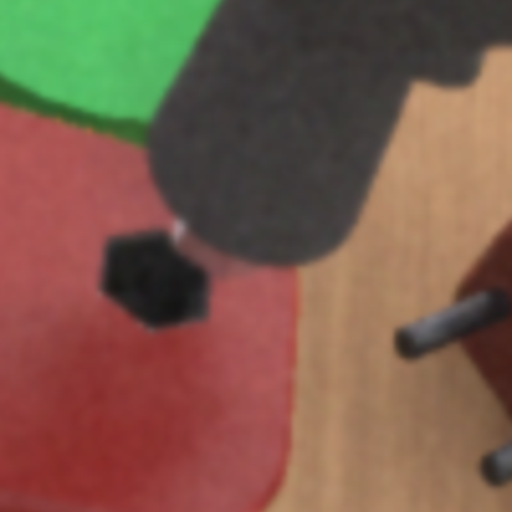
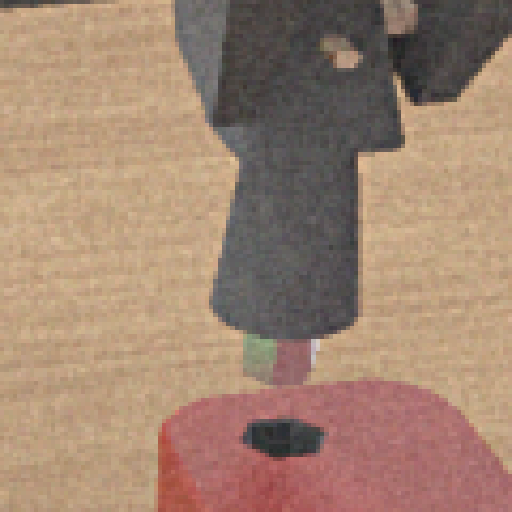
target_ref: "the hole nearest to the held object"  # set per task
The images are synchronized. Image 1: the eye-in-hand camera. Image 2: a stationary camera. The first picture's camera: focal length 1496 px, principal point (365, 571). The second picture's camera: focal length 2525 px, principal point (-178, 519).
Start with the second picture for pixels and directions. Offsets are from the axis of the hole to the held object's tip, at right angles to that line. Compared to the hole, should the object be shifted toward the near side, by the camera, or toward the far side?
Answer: Toward the near side, 2.6 mm.
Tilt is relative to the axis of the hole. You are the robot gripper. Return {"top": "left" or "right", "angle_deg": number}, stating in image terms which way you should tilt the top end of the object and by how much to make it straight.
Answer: {"top": "left", "angle_deg": 2}
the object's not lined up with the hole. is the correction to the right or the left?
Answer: to the right
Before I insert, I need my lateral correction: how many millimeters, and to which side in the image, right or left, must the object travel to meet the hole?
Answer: 1.1 mm, right
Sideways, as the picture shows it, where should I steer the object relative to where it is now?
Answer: Further right
